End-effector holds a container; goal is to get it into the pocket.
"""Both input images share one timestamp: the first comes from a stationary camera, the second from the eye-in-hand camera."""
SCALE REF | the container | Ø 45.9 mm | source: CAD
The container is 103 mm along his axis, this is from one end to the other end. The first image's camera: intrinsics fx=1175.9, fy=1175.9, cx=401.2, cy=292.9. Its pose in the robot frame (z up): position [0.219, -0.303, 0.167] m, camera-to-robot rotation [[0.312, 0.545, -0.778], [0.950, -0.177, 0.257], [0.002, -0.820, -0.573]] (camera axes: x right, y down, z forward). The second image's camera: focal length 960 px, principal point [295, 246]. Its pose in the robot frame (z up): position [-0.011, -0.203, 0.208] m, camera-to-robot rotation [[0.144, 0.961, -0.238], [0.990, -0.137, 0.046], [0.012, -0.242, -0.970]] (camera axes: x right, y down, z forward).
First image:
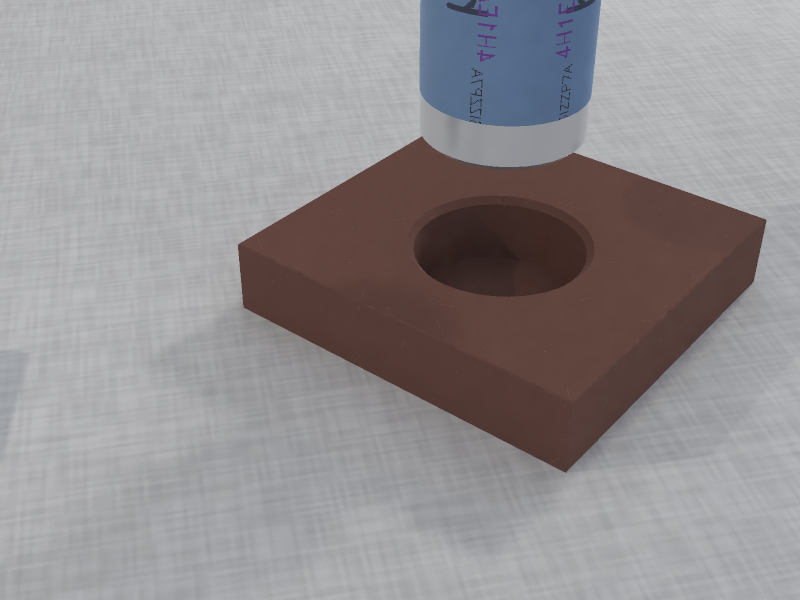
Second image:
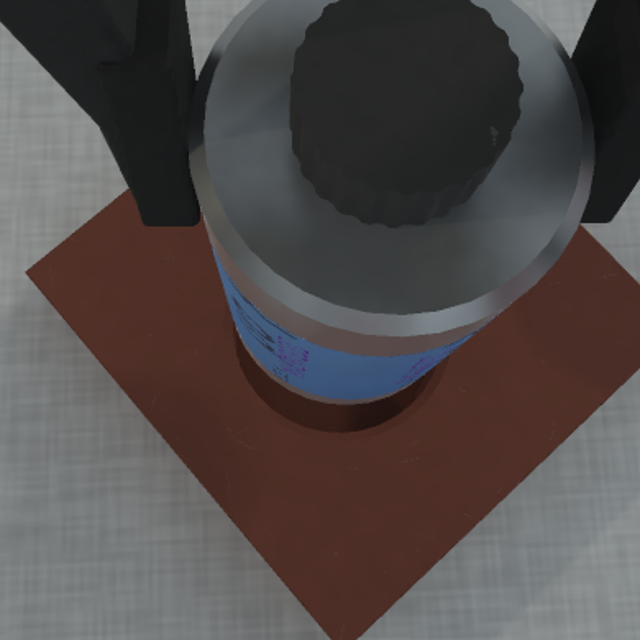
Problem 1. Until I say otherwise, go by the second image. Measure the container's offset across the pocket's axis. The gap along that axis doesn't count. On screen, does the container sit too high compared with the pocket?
Yes
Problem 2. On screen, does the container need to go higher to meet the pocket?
No
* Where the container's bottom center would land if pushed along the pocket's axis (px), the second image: [334, 320]
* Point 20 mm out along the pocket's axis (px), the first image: [503, 182]
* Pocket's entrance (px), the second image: [338, 324]
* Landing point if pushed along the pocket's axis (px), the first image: [496, 241]
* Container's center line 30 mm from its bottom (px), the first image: [508, 29]
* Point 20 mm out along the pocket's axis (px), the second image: [343, 309]
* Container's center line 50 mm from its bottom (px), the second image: [363, 225]
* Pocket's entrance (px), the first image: [500, 242]
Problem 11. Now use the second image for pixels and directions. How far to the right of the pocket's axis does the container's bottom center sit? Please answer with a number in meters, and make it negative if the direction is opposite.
-0.001
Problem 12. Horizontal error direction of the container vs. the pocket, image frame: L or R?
L
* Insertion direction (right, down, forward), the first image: [0.00, 0.82, 0.57]
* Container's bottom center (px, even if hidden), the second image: [343, 291]
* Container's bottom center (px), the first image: [502, 133]
